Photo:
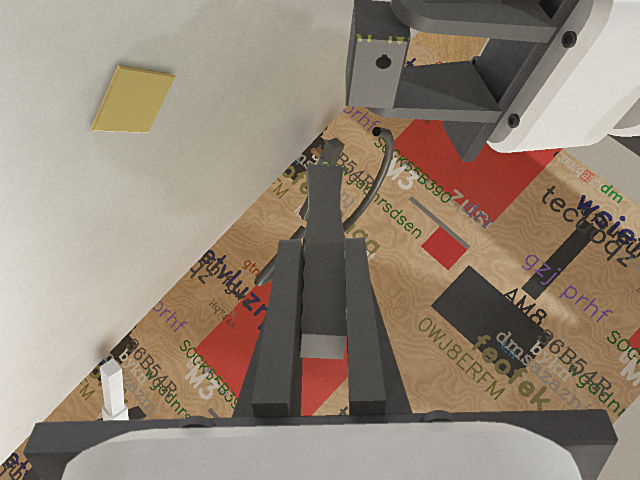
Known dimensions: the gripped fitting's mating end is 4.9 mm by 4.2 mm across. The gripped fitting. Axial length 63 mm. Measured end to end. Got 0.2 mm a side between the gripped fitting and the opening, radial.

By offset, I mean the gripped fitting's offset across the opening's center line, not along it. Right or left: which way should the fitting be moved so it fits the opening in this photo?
right
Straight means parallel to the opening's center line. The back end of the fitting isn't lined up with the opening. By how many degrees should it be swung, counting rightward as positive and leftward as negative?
-2°
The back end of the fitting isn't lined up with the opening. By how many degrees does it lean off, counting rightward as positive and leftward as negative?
+2°
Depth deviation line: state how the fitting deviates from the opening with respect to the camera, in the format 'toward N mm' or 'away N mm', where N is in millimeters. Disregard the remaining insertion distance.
away 9 mm
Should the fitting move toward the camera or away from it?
toward
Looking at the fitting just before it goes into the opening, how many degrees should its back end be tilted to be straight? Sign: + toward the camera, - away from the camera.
-17°
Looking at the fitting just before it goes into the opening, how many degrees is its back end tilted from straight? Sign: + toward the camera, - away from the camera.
+17°
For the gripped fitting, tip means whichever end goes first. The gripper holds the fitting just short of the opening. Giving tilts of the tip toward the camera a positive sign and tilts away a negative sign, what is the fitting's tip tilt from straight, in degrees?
-17°
